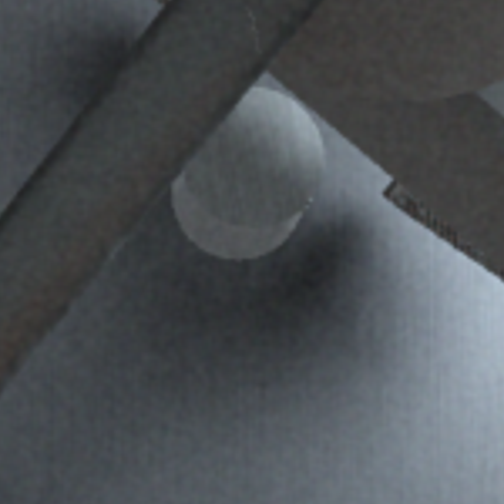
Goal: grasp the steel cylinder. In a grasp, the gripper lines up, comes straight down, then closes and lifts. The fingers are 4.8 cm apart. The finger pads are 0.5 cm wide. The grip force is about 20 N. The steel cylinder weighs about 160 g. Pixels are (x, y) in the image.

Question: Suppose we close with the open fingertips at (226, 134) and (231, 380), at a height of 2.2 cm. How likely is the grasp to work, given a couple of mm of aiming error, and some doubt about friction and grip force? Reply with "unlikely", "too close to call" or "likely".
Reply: unlikely
